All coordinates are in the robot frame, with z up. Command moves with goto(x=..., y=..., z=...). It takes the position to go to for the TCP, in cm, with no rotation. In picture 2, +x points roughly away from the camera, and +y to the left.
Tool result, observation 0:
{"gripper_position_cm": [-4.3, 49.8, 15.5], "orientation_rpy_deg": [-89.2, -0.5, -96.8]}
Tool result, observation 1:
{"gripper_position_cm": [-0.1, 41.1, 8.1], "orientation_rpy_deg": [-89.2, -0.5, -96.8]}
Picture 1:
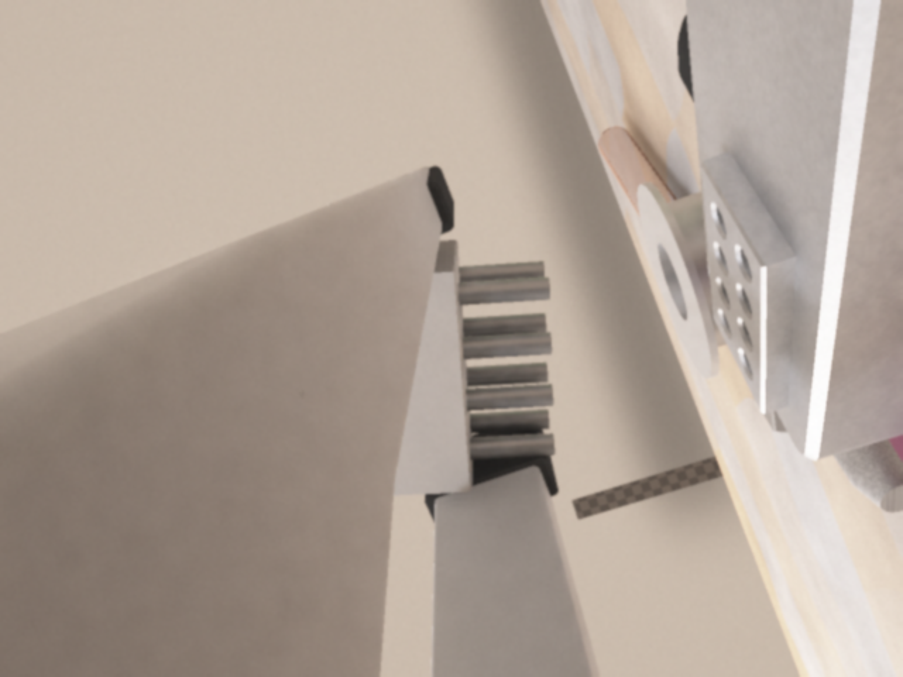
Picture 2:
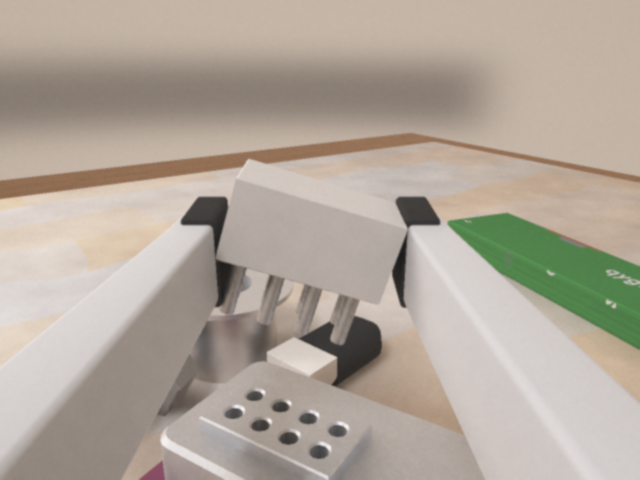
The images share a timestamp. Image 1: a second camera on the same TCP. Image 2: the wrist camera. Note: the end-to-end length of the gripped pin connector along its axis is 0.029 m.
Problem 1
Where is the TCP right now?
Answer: [-0.1, 41.1, 8.1]
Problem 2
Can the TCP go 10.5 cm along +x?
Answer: goto(x=10.4, y=41.1, z=8.1)
